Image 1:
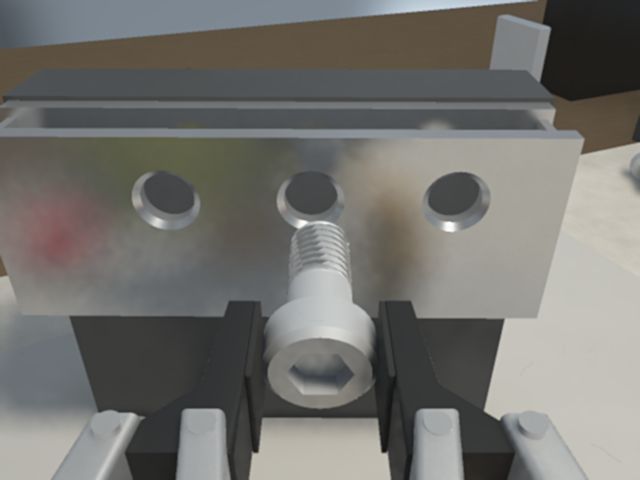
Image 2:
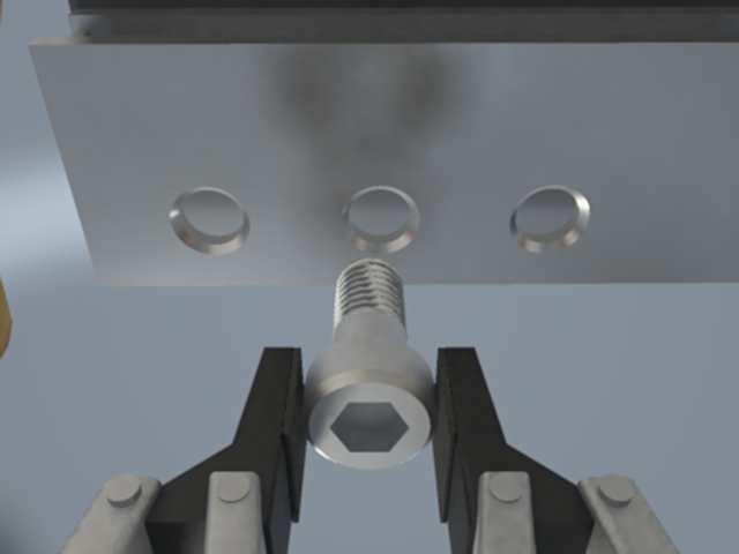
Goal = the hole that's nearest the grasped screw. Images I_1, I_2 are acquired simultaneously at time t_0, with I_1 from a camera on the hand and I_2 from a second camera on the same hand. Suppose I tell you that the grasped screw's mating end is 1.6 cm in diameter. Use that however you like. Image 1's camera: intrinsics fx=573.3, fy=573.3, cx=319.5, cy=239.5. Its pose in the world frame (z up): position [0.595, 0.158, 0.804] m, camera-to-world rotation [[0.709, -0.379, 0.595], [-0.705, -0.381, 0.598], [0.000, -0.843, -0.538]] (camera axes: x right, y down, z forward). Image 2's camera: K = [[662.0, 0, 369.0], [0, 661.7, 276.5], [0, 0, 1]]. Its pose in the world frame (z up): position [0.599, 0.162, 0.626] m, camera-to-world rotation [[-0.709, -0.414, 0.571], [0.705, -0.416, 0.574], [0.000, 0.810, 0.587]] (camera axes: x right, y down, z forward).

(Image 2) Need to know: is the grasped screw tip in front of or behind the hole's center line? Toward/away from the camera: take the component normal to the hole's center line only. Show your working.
Image 2: tip at (369, 284), hole at (380, 221)
Image 1: tip at (319, 243), hole at (310, 201)
Let g be the gap along the axis, d the offset away from image 2's camera, and s the offset to the right in image 2
s ≈ -3.1 mm
In image 2 it looks 14.9 mm out along the axis: 0.52 g + 0.86 d + 0.01 s = 14.9
In image 1 it looks 11.2 mm out along the axis: 0.48 g - 0.87 d + 0.07 s = 11.2
Solving: g = 26.4 mm, d = 1.4 mm
Answer: behind

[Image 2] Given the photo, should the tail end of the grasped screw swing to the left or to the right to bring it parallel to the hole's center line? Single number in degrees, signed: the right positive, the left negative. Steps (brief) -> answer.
Tip at (369, 284)
30 mm back along its center line: (369, 368)
If it were straight, that would be at (371, 374)
The difference has a component of 1.7 px to the left
At about 5.02 px/mm, that's 1.7 / 5.02 = 0.3 mm
Its tail end leans asin(0.3 / 30) = 1° that way, so its tip points to the right
Answer: +1

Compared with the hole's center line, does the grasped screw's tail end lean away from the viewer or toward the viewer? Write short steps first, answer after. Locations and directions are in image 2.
Tip at (369, 284)
30 mm back along its center line: (369, 368)
If it were straight, that would be at (371, 374)
The difference has a component of 6.0 px toward the viewer
At about 3.64 px/mm, that's 6.0 / 3.64 = 1.6 mm
Its tail end leans asin(1.6 / 30) = 3° that way, so its tip points away from the viewer
Answer: toward

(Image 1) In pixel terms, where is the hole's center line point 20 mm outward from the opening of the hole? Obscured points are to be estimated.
(309, 235)

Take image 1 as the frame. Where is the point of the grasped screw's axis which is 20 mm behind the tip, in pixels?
(319, 291)

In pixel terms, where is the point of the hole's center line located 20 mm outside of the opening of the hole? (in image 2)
(382, 263)

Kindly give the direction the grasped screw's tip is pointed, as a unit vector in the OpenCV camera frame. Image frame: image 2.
[0.00, -0.54, 0.84]

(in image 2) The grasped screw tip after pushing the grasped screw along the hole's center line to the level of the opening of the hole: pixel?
(368, 226)

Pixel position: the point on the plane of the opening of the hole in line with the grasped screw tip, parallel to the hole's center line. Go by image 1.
(320, 197)

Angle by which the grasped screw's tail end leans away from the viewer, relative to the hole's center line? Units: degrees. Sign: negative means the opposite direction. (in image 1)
+3

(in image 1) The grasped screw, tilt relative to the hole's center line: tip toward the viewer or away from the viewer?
toward
